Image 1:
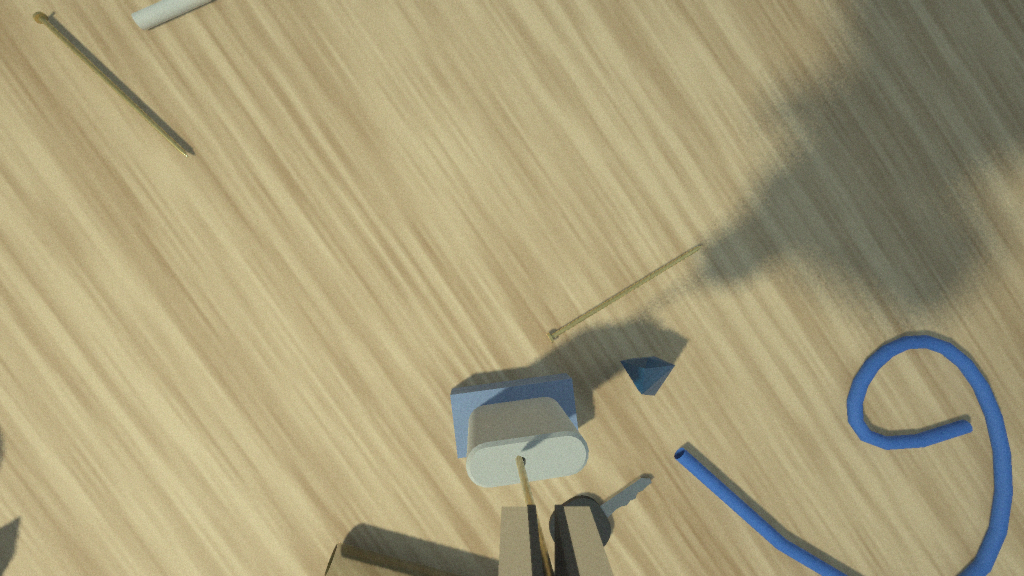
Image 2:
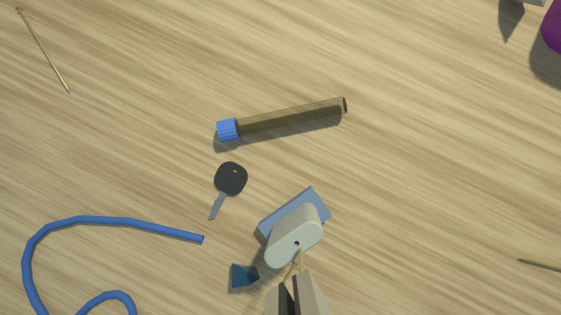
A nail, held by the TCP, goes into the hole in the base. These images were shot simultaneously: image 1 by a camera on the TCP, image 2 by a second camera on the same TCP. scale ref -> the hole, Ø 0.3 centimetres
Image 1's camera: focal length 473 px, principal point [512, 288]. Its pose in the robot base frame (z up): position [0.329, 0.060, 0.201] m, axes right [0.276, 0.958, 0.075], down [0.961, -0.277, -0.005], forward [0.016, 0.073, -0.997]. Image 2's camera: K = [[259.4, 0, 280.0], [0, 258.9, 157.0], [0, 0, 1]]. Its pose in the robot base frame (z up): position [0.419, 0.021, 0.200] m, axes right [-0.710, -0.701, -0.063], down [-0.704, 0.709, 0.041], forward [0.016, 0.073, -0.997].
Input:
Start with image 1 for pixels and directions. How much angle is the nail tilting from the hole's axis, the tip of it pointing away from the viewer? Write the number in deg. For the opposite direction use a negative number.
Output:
0
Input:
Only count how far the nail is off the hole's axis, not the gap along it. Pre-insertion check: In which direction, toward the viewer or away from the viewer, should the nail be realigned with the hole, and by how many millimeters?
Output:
Away from the viewer, 3 mm
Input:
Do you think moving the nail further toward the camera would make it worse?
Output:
Yes
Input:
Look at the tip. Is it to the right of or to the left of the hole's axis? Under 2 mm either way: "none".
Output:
none
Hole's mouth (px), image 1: [521, 461]
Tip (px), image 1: [518, 455]
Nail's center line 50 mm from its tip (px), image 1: [541, 546]
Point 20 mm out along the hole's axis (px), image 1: [528, 489]
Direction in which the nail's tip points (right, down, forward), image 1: [-0.07, 0.00, 1.00]
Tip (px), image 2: [300, 247]
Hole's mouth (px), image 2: [296, 243]
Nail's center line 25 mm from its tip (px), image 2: [301, 269]
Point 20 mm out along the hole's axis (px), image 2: [296, 259]
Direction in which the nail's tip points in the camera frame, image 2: [0.06, -0.04, 1.00]
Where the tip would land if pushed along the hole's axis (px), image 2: [300, 246]
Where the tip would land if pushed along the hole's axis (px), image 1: [517, 453]
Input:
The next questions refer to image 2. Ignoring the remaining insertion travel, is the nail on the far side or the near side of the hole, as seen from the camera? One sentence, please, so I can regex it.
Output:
It is on the far side.
